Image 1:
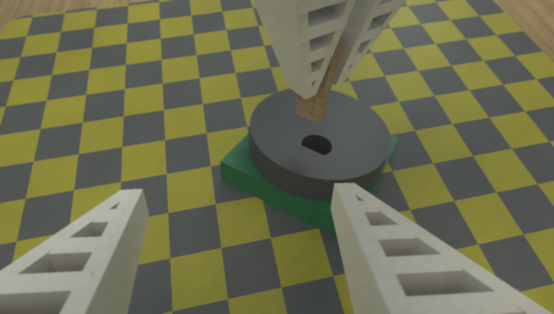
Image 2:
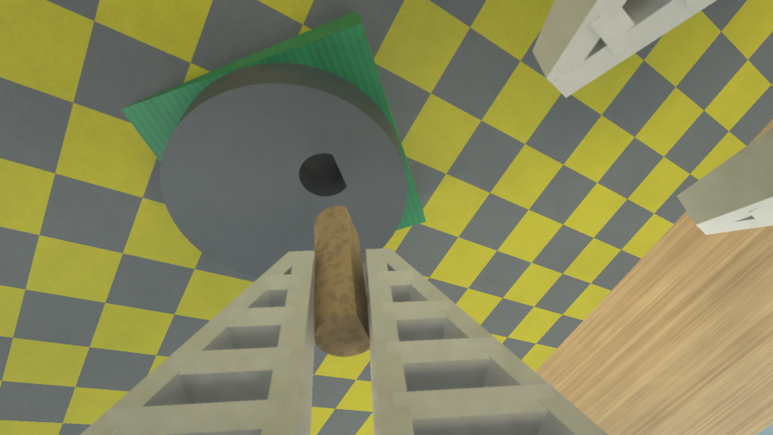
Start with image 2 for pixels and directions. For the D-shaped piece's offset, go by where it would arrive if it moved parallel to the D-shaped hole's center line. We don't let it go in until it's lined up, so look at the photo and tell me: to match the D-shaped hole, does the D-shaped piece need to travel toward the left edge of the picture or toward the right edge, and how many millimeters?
Toward the left edge, 3.2 mm
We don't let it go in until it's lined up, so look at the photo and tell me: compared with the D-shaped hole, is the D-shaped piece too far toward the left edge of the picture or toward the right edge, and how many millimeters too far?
Toward the right edge, 3.2 mm
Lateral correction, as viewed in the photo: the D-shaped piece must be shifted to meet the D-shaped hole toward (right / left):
Left
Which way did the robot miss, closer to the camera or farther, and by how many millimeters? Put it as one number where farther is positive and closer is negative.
+3.6 mm
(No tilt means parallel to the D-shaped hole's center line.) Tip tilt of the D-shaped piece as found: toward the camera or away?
As found, the tip is tilted 3° away from the camera.
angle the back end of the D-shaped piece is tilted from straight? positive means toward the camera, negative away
+3°
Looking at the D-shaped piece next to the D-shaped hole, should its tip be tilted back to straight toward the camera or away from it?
Its tip should be tilted back toward the camera.
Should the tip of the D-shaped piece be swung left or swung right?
It should be swung right.
